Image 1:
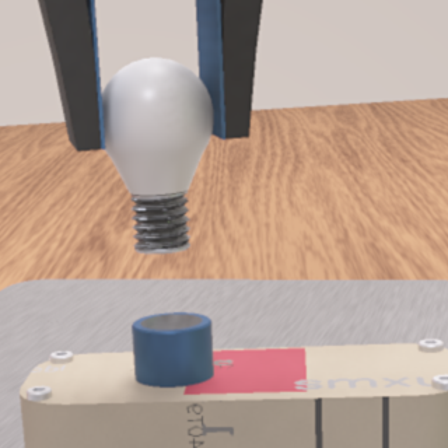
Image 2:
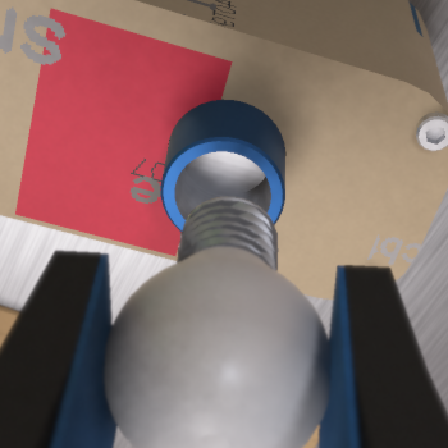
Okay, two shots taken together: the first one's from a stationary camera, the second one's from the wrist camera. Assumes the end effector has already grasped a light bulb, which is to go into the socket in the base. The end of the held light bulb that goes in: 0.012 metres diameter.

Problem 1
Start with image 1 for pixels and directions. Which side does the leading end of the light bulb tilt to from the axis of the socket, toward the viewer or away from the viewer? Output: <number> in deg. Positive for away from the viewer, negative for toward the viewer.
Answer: 0

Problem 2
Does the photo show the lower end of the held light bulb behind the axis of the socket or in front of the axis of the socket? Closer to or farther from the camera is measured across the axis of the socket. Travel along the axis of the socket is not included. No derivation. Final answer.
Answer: In front
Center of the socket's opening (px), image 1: (171, 321)
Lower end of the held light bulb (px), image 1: (162, 248)
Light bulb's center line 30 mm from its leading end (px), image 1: (153, 99)
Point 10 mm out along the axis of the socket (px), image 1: (168, 275)
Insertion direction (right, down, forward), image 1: [0.07, 0.95, 0.31]
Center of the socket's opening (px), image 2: (222, 195)
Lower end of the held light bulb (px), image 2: (229, 236)
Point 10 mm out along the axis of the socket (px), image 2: (219, 234)
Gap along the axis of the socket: 16.5 mm
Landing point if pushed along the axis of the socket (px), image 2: (234, 172)
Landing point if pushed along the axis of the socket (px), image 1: (167, 326)
